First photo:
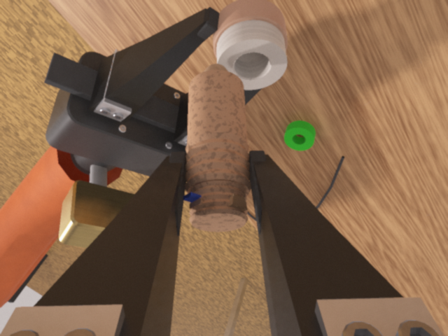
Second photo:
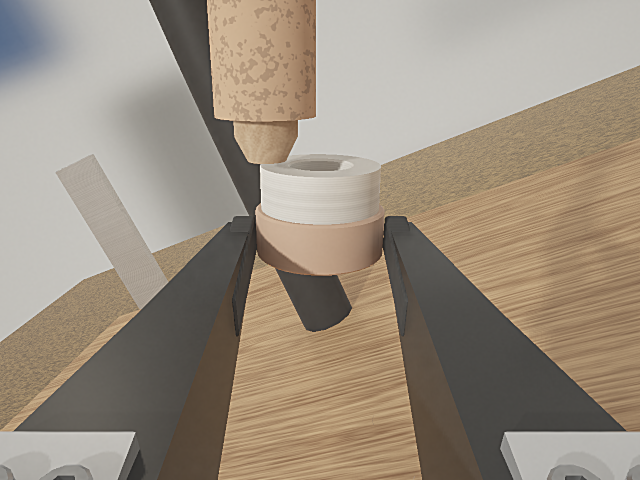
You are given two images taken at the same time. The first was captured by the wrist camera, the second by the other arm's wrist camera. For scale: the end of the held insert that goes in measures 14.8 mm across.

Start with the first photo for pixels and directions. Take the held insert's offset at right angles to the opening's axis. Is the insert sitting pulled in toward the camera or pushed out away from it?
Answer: Pulled in toward the camera, 1.3 mm.
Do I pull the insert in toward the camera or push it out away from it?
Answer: Push it out away from the camera, 1.3 mm.
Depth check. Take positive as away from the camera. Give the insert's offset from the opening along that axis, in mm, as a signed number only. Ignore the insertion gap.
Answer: -1.3
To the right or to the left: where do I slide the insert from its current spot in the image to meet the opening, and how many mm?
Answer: To the right, 15.9 mm
